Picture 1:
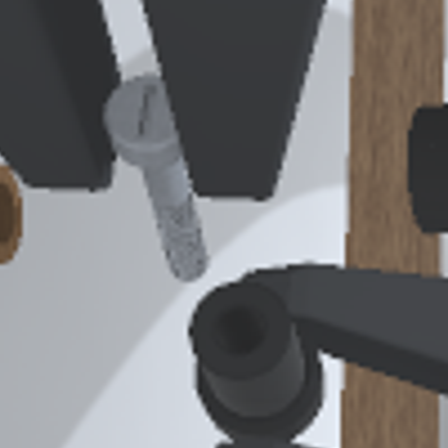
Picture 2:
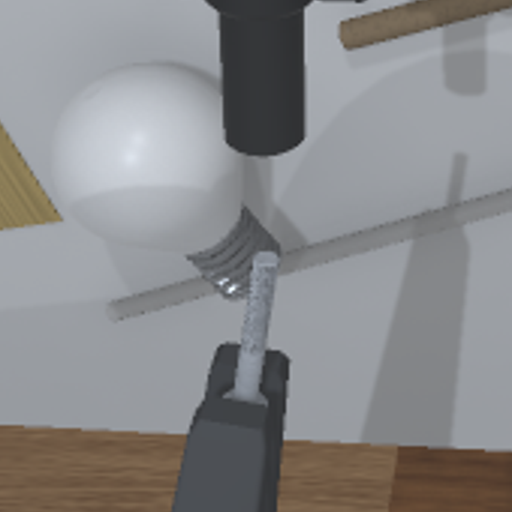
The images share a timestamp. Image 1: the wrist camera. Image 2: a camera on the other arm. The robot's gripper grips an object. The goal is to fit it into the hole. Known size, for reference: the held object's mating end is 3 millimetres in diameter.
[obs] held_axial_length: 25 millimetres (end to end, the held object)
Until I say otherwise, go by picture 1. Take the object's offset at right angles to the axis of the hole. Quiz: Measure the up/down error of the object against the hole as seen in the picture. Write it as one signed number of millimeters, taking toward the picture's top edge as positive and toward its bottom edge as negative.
+0.8 mm
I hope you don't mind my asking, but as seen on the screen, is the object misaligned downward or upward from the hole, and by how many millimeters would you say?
Upward, 0.8 mm
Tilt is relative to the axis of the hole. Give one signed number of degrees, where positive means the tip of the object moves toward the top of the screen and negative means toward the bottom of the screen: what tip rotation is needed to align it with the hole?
9
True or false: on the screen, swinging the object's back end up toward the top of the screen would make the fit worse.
True
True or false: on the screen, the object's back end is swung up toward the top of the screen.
True
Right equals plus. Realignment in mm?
2.2 mm
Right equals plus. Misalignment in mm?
-2.2 mm
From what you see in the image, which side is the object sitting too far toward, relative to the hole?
The left
